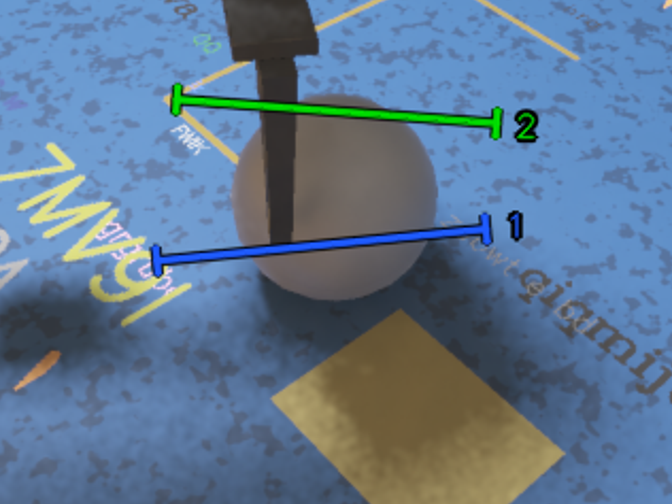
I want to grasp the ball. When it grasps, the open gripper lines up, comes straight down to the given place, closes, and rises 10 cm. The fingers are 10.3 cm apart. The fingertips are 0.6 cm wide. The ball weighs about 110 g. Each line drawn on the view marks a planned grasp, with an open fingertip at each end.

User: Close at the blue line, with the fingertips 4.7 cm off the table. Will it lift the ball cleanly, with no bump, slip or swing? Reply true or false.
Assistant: false
